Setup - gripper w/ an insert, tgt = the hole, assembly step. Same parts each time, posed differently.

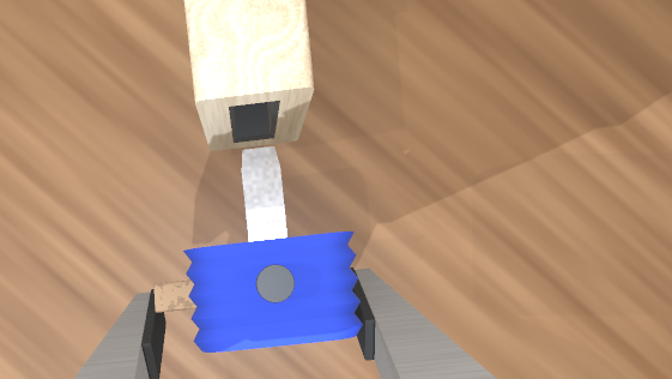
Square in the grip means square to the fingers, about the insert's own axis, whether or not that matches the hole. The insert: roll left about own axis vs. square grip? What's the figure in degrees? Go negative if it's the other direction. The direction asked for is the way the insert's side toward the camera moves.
0
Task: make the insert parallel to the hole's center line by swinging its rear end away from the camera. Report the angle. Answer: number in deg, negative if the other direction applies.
0
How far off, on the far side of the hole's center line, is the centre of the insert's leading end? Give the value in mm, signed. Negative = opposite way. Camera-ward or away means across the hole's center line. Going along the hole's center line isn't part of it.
0.0
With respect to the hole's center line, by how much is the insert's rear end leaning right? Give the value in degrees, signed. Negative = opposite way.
0

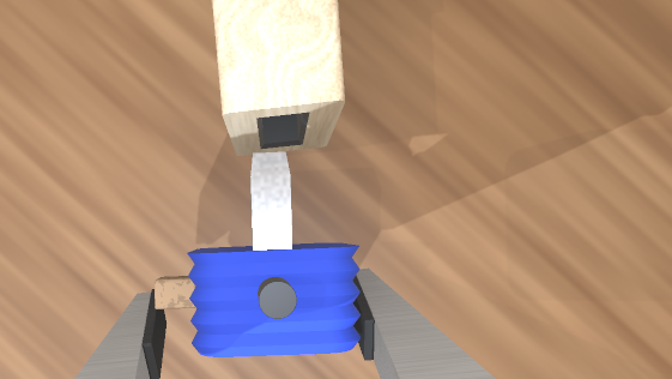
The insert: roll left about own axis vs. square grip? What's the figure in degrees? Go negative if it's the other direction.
0
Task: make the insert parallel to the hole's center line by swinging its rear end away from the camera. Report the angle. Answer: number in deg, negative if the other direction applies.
-3
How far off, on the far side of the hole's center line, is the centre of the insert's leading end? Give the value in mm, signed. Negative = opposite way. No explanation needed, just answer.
0.1
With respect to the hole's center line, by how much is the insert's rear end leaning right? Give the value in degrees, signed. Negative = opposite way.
-3

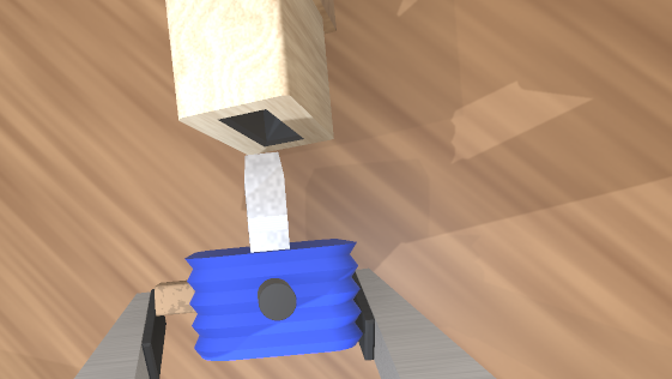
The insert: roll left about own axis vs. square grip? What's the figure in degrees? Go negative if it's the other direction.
0
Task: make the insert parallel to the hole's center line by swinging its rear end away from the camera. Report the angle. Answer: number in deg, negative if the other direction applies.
-5
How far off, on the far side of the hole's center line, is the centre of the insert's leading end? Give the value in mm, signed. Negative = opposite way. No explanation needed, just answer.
-1.4
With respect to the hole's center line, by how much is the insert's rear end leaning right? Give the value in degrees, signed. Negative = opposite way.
-1

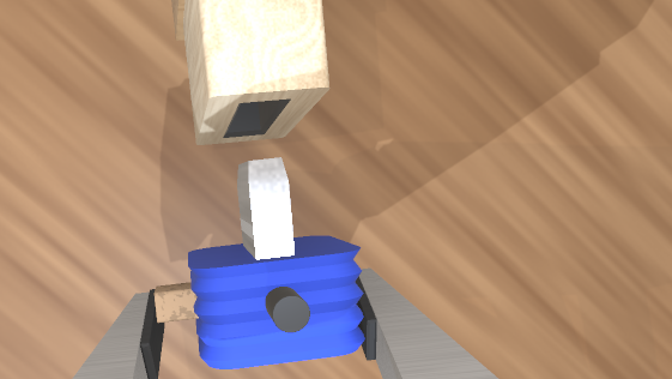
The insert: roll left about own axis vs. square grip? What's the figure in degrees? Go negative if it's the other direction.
-5
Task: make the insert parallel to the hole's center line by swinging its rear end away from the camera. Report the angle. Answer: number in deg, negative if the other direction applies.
-7
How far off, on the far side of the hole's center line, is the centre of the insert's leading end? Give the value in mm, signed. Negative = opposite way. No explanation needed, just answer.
-2.0
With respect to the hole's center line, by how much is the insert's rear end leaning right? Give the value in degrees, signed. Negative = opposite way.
0

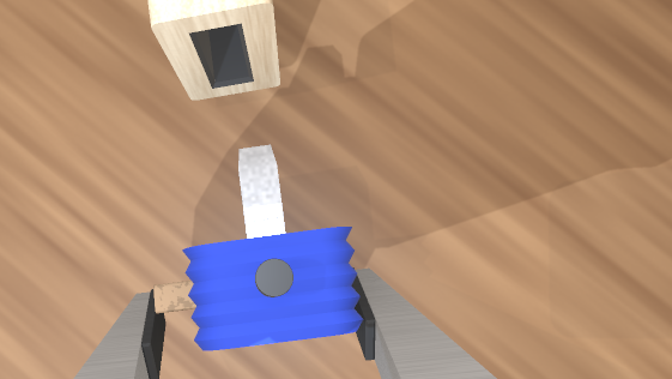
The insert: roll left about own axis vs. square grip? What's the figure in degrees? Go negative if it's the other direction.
0
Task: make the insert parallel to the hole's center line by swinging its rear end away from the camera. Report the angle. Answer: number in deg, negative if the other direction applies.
0
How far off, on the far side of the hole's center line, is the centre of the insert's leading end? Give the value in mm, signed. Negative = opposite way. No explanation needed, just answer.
5.6
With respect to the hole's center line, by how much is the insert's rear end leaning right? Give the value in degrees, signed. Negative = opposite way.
0

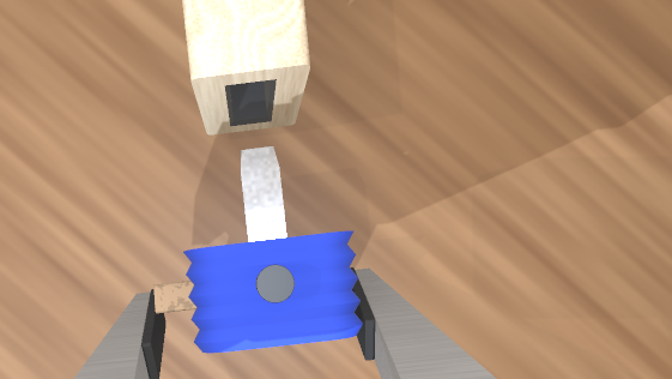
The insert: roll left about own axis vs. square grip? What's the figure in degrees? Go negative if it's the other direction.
0
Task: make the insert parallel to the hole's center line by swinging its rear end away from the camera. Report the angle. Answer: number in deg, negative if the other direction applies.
0
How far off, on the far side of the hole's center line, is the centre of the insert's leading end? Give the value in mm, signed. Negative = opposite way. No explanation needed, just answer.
0.2
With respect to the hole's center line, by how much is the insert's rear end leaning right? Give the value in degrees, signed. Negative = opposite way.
0

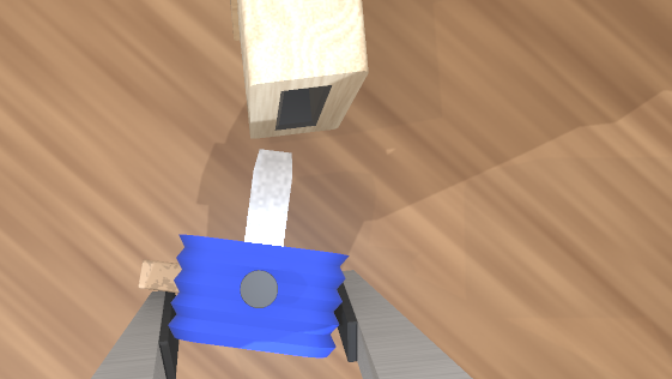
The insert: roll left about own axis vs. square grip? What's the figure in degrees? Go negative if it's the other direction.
0
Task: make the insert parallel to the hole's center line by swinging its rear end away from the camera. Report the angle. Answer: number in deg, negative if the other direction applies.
0
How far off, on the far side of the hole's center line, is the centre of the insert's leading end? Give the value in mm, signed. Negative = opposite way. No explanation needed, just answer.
-2.6
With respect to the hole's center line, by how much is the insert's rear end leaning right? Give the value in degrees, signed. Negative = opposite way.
-13
